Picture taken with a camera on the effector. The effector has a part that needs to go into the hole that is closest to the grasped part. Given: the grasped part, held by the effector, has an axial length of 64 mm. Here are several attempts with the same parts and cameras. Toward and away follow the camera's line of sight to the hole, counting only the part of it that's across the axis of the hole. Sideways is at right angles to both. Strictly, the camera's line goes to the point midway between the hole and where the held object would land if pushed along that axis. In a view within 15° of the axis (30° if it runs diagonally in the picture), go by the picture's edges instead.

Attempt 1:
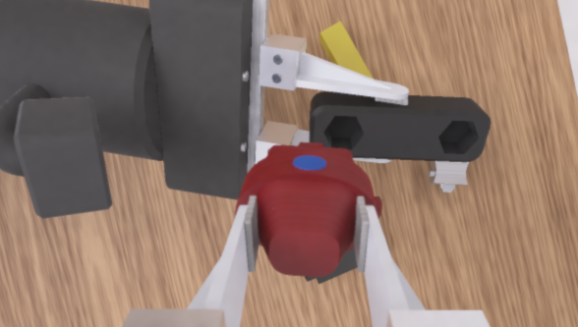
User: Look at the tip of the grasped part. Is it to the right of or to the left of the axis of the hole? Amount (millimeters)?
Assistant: left, 15.0 mm

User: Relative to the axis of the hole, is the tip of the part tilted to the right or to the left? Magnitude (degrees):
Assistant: right, 2 degrees
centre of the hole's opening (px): (343, 133)

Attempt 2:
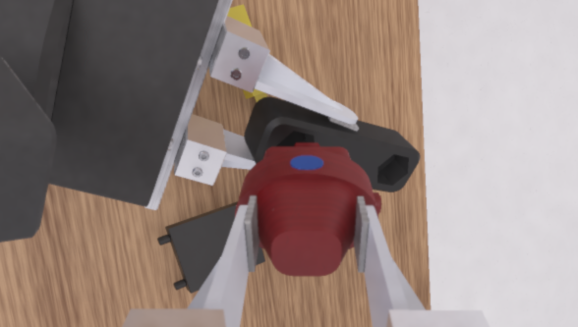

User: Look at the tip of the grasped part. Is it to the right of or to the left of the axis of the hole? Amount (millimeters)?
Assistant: right, 2.0 mm

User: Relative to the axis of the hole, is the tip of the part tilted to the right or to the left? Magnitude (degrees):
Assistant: right, 13 degrees
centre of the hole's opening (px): (296, 150)

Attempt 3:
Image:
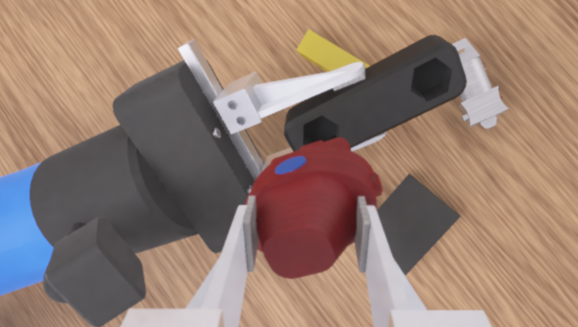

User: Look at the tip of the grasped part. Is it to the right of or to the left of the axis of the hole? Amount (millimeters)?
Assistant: left, 1.7 mm

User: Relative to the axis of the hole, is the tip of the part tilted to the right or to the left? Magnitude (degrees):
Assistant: right, 6 degrees
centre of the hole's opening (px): (320, 135)

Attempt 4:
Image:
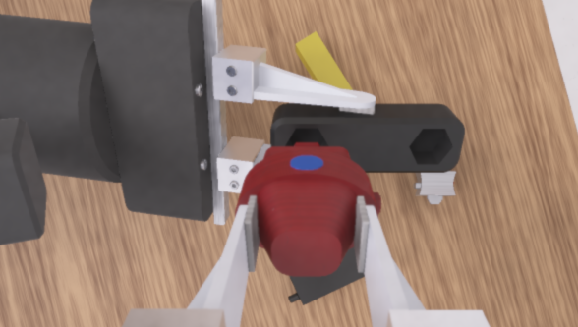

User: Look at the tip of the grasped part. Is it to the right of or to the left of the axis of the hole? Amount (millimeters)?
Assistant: 0.0 mm

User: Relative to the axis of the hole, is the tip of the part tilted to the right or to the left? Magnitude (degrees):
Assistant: 0 degrees
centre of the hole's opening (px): (306, 146)

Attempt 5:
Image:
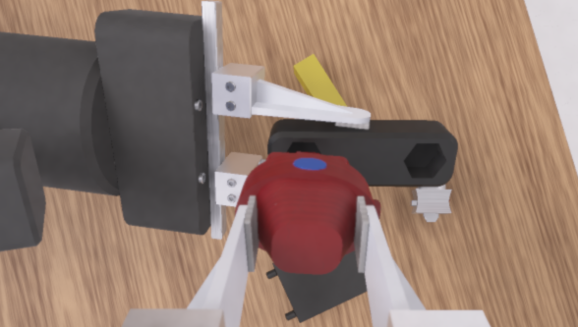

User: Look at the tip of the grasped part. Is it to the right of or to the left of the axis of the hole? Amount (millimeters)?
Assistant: right, 1.3 mm

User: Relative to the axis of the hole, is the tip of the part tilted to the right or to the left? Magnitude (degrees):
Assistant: 0 degrees
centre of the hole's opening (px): (303, 160)

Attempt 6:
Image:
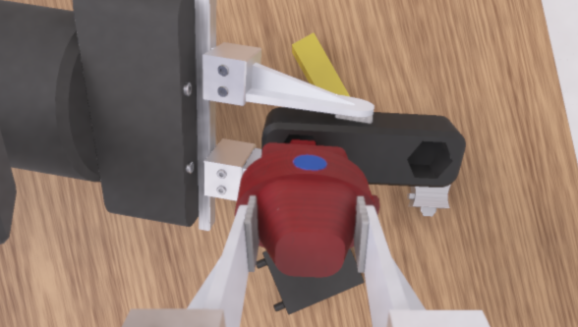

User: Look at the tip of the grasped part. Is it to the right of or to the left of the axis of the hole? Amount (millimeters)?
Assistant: right, 0.7 mm

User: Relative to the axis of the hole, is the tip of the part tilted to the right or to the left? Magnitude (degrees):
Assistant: left, 3 degrees
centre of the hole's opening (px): (299, 153)

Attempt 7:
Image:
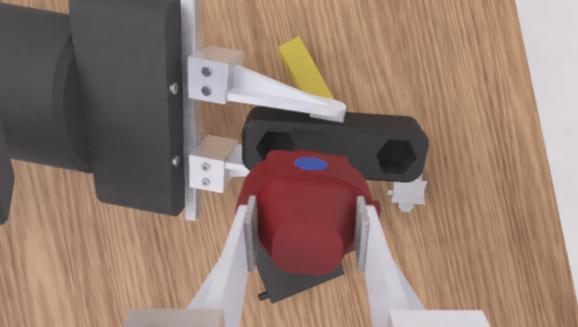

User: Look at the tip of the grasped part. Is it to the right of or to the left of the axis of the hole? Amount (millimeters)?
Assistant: right, 12.7 mm

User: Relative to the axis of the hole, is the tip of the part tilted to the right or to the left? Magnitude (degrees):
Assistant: 0 degrees
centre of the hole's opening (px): (276, 149)
